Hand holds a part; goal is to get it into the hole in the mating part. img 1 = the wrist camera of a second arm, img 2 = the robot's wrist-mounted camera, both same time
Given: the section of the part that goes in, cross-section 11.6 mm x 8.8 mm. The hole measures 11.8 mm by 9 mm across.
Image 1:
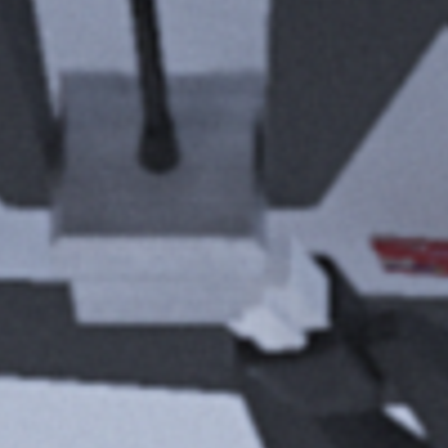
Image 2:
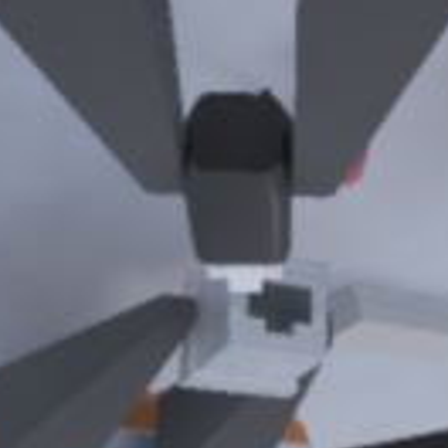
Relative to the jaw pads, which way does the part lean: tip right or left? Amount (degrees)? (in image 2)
0°

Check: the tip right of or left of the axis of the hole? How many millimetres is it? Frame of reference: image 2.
Left, 9.9 mm

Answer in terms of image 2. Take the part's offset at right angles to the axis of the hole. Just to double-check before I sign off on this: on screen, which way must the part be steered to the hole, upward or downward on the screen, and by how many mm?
Downward, 2.6 mm

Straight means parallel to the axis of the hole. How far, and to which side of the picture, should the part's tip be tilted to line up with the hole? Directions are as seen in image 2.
21° to the left
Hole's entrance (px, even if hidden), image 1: (162, 251)
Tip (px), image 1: (246, 267)
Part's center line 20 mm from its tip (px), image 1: (296, 320)
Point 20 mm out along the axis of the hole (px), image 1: (164, 315)
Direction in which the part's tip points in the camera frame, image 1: [-0.34, -0.39, -0.86]
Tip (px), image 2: (246, 259)
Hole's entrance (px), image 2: (279, 302)
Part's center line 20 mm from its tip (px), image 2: (242, 208)
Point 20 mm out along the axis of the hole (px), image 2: (325, 264)
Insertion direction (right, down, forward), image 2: [-0.39, 0.36, 0.85]
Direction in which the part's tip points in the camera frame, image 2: [-0.03, 0.41, 0.91]
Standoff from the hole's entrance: 10.6 mm
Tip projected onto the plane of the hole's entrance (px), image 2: (225, 280)
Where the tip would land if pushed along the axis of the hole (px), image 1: (249, 231)
